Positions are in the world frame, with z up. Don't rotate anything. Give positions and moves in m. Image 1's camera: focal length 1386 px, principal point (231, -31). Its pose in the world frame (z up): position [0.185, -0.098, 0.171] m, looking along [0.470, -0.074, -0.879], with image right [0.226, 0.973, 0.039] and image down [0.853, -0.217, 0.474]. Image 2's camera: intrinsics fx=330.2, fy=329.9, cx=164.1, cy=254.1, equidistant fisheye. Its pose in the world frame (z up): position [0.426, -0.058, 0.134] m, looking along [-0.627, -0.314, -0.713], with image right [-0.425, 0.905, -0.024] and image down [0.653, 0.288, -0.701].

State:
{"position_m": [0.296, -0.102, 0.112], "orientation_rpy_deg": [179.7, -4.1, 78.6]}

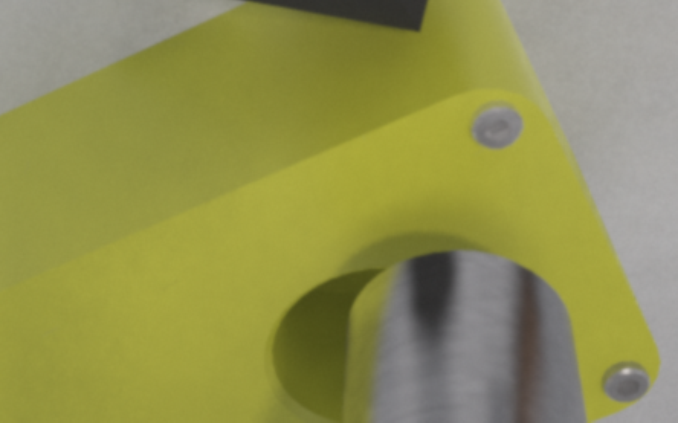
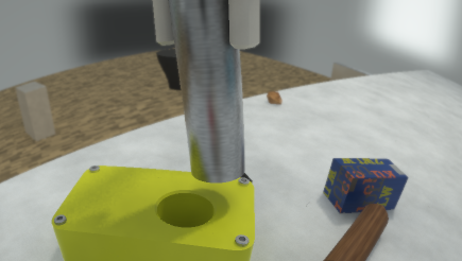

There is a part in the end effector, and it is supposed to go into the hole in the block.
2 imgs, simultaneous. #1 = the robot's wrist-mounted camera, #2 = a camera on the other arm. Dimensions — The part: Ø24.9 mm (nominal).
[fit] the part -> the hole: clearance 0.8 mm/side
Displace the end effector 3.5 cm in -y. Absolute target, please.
[0.296, -0.137, 0.112]
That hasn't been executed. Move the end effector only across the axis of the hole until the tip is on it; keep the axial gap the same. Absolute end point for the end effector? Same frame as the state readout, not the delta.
[0.311, -0.112, 0.112]
